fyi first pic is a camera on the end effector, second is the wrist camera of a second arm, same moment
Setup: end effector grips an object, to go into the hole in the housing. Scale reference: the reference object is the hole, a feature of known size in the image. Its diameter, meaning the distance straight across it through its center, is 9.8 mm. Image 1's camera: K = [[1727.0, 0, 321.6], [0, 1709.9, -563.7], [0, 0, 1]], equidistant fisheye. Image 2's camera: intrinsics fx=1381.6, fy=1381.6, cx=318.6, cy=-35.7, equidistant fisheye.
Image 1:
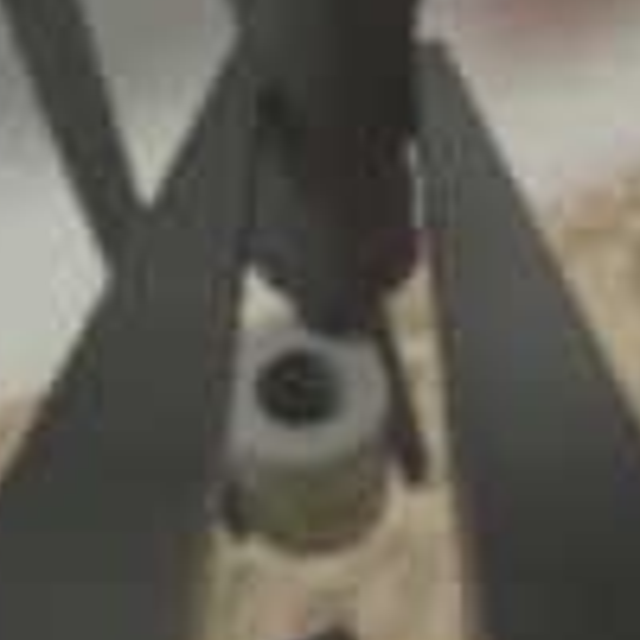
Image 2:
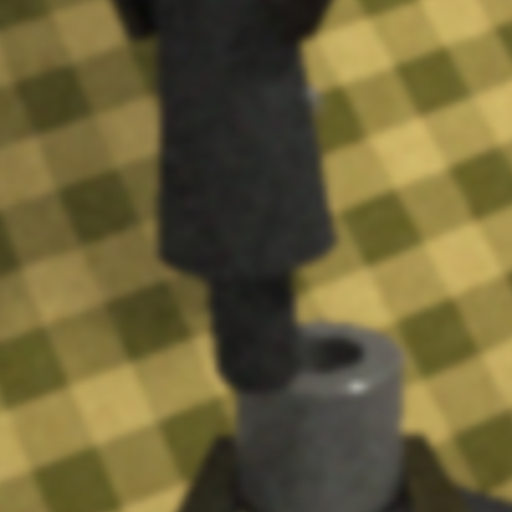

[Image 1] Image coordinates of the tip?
[331, 311]
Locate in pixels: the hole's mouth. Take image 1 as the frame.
[301, 388]
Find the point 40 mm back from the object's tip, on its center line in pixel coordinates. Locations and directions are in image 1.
[339, 88]
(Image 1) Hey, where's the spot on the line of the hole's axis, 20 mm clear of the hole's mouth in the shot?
[291, 297]
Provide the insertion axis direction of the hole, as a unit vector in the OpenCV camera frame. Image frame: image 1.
[0.04, 0.85, 0.52]
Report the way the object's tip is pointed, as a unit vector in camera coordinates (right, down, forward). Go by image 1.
[-0.01, 0.86, 0.51]
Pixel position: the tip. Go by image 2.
[259, 378]
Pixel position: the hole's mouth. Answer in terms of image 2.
[318, 353]
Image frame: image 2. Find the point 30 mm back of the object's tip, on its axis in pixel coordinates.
[232, 87]
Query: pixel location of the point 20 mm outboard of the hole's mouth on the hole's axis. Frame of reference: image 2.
[314, 171]
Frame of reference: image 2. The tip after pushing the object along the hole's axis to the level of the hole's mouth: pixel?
[259, 386]
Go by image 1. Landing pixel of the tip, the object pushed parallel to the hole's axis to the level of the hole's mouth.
[332, 315]
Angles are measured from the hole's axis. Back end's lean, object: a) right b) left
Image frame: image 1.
a
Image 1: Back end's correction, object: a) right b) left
b
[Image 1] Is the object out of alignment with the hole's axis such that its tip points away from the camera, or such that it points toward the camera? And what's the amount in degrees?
toward, 1°
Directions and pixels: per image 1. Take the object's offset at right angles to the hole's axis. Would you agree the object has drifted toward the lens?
No
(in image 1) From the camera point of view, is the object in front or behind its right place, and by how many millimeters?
Behind, 9 mm
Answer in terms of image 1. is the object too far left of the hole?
no
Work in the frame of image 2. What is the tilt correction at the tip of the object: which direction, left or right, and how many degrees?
Left, 3°
